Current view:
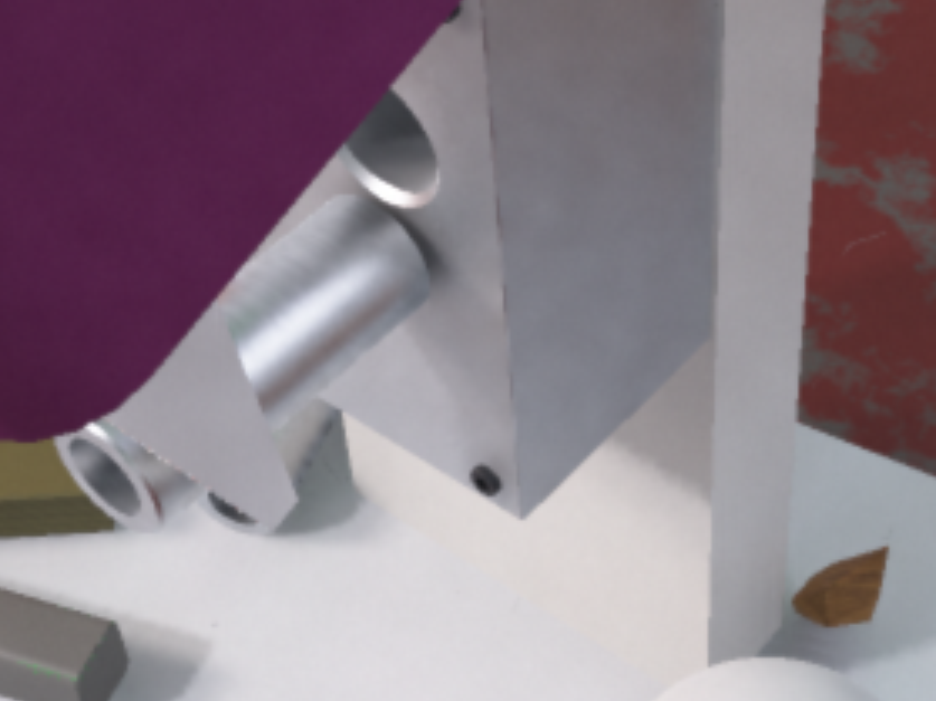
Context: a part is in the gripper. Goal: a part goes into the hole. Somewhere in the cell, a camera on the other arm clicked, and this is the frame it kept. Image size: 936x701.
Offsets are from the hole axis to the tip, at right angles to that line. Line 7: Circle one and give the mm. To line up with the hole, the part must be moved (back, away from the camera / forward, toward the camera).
Forward, toward the camera, 14 mm
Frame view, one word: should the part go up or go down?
up
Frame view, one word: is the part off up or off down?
down
